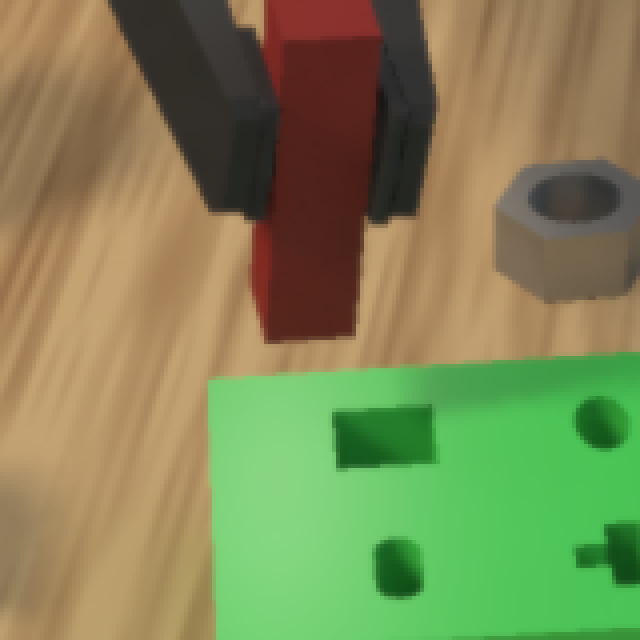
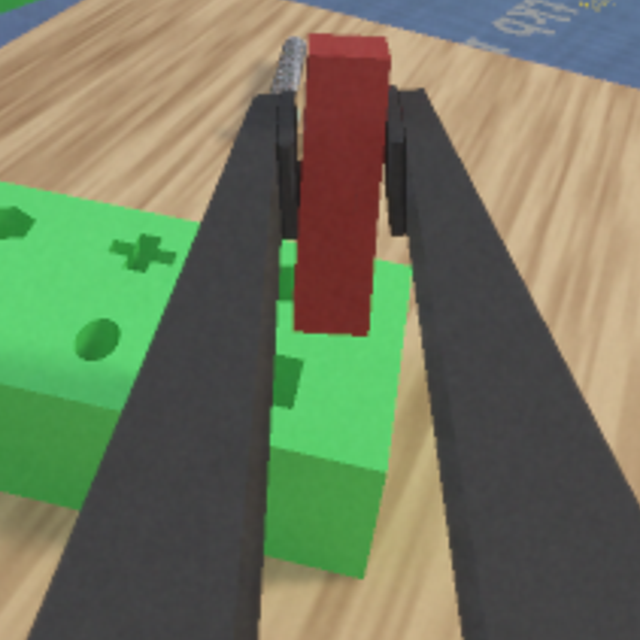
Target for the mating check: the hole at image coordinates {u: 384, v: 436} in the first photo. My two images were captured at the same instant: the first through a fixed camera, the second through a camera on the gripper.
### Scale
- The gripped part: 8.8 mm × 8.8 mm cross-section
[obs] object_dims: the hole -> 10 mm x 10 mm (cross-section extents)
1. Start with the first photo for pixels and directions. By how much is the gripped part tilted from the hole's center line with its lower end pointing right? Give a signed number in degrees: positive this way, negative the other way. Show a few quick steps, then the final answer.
Lower end at (302, 311)
30 mm back along its center line: (321, 41)
If it were straight, that would be at (287, 23)
The difference has a component of 33.4 px right
At about 11.22 px/mm, that's 33.4 / 11.22 = 3.0 mm
Its tail end leans asin(3.0 / 30) = 6° that way, so its lower end points left
Answer: -6
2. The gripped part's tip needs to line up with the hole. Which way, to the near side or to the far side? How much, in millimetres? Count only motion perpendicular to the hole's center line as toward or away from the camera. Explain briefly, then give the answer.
The first photo: lower end at (302, 311), hole at (384, 436)
The second photo: lower end at (329, 315), hole at (259, 375)
Let g be the gap along the axis, d the offset away from the first photo's camera, and s the offset to the right in the first photo
s ≈ -7.5 mm
In the first photo it looks 12.2 mm out along the axis: 0.82 g + 0.57 d + 0.01 s = 12.2
In the second photo it looks 8.1 mm out along the axis: 0.78 g - 0.62 d + 0.07 s = 8.1
Solving: g = 13.1 mm, d = 2.6 mm
Answer: 2.6 mm to the near side
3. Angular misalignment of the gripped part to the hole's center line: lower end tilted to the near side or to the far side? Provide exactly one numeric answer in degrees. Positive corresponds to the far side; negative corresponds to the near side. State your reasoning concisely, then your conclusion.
If it were straight, the gripped part would be seen about 58° from end-on
It's seen about 52° from end-on
Its tail end leans 58 - 52 = 6° to the near side, so its lower end points to the far side
Answer: 6
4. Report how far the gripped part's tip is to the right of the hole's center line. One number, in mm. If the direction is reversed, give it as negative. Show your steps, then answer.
Lower end at (302, 311), hole at (384, 436)
Gap along the axis ≈ 13.1 mm
Pushed straight in, it lands at (308, 425)
Its miss has a component of 75.8 px left
Scale that way ≈ 10.16 px/mm
Offset = 75.8 / 10.16 = 7.5 mm
Answer: -7.5
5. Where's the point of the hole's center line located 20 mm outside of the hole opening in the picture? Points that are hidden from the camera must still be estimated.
(378, 259)
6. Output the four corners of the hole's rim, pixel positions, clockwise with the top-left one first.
(331, 411), (432, 404), (439, 463), (336, 469)
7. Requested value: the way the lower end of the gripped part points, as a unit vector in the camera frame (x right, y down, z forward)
[-0.05, 0.65, 0.76]
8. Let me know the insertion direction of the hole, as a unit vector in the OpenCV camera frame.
[0.06, 0.72, 0.69]
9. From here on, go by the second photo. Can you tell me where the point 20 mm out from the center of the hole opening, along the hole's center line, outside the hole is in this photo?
(280, 241)
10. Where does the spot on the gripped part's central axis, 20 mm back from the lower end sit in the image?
(340, 158)
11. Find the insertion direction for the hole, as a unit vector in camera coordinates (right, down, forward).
[-0.11, 0.90, 0.42]
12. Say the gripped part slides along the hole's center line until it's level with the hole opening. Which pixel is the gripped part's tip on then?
(314, 402)
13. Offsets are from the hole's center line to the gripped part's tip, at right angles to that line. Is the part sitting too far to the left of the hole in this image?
No
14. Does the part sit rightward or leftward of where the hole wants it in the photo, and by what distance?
Rightward, 7.2 mm
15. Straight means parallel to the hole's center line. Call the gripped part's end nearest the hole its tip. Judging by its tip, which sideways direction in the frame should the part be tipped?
Left
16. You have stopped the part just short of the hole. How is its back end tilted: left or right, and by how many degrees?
Left, 5°
